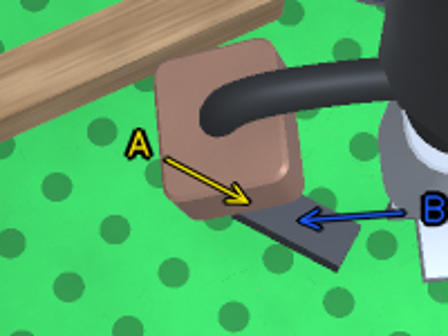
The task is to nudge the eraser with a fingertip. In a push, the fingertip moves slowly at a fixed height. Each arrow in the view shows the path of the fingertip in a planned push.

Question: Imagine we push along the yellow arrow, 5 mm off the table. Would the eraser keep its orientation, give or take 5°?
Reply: Yes.
